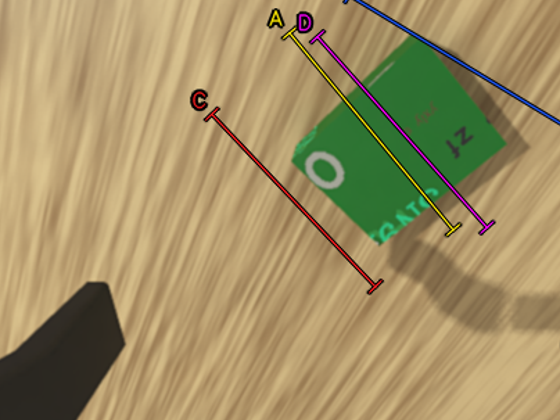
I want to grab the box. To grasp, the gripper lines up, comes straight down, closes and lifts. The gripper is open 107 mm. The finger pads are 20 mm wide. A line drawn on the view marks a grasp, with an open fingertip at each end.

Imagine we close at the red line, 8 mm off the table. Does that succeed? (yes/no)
no
